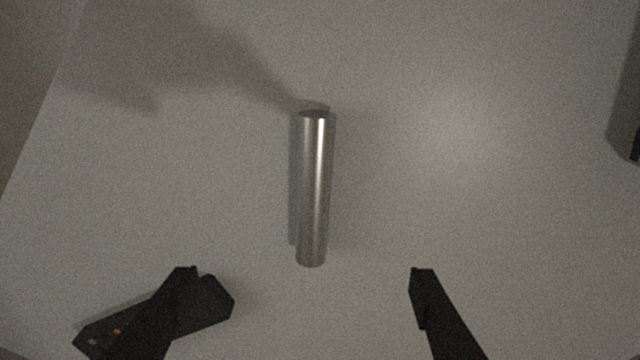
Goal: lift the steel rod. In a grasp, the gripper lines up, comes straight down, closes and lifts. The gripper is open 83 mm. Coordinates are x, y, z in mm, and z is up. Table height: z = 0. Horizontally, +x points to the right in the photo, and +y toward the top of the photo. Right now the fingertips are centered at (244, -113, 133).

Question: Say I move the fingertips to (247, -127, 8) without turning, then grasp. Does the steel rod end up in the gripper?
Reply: Yes.

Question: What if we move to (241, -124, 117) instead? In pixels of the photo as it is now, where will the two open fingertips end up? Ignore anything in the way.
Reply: (208, 273) and (391, 274)
